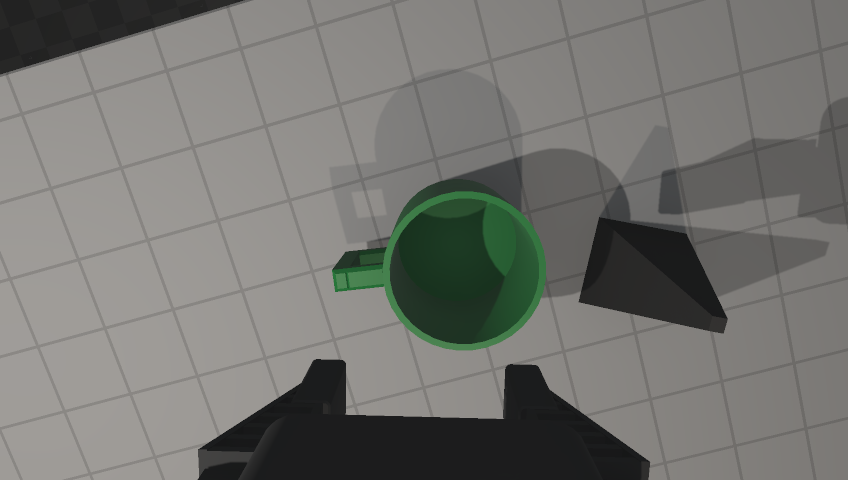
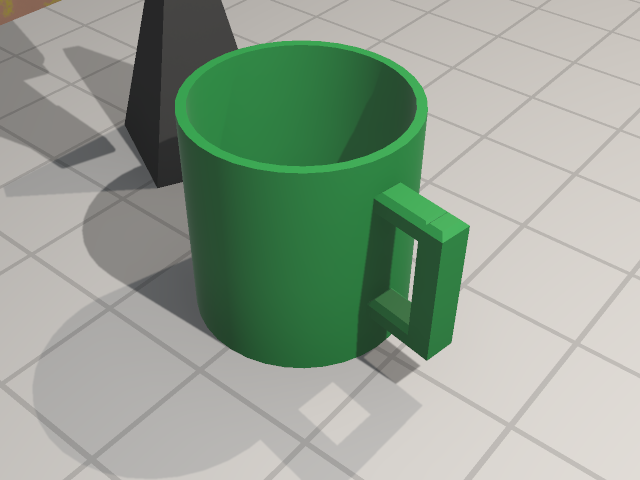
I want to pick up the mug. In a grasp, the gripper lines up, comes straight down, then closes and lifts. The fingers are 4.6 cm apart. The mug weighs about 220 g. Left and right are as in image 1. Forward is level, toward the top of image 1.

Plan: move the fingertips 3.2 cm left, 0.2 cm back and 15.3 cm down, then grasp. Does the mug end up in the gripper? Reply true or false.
true

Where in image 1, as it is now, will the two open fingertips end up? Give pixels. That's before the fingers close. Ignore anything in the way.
[328, 273] and [411, 275]

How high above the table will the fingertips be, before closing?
5.6 cm

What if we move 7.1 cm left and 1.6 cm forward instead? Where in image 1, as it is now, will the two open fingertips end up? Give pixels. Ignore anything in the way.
[98, 335] and [257, 339]

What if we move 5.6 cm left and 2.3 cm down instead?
[188, 357] and [327, 361]
